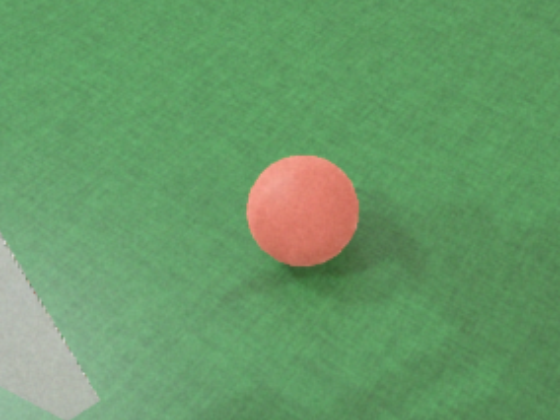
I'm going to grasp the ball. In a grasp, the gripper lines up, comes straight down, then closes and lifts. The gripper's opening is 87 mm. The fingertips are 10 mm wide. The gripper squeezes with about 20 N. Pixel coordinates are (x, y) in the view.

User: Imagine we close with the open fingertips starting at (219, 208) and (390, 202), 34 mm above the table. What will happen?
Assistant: It's held firmly, and lifts cleanly.
